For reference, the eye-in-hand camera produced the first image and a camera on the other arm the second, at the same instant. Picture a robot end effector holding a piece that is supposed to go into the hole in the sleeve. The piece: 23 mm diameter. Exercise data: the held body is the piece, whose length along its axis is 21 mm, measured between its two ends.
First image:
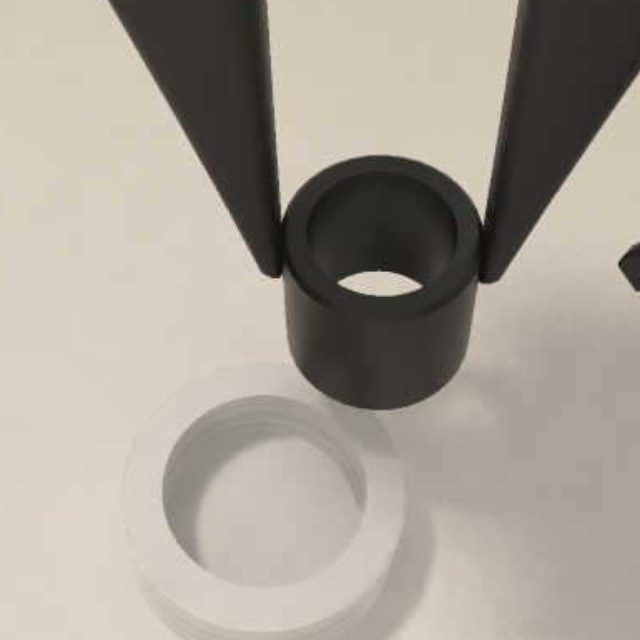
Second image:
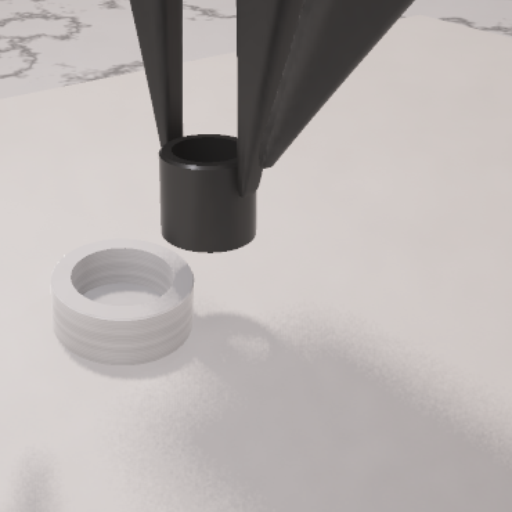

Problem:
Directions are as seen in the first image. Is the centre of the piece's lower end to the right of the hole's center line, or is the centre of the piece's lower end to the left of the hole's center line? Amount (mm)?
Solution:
Right, 10.9 mm
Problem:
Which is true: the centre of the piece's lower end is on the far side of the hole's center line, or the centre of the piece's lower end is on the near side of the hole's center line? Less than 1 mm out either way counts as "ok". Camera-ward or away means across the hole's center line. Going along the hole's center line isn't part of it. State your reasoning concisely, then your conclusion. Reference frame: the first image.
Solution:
The first image: bottom at (377, 328), hole at (265, 487)
The second image: bottom at (208, 230), hole at (122, 275)
Let g be the gap along the axis, d the offset away from the first image's camera, and s the offset to the right in the first image
s ≈ 10.9 mm
In the first image it looks 20.6 mm out along the axis: 0.39 g + 0.92 d - 0.08 s = 20.6
In the second image it looks 10.7 mm out along the axis: 0.83 g + 0.29 d - 0.47 s = 10.7
Solving: g = 12.8 mm, d = 17.9 mm
So: Far side
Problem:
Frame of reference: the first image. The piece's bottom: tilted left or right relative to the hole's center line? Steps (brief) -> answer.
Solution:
Bottom at (377, 328)
20 mm back along its center line: (382, 237)
If it were straight, that would be at (396, 239)
The difference has a component of 14.9 px left
At about 8.86 px/mm, that's 14.9 / 8.86 = 1.7 mm
Its rear end leans asin(1.7 / 20) = 5° that way, so its bottom points right
So: Right
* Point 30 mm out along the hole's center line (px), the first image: (274, 375)
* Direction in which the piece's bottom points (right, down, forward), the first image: [-0.01, 0.57, 0.82]
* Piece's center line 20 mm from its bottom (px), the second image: (207, 153)
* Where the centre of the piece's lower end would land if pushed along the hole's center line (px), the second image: (206, 274)
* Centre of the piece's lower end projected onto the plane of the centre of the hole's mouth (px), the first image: (367, 375)
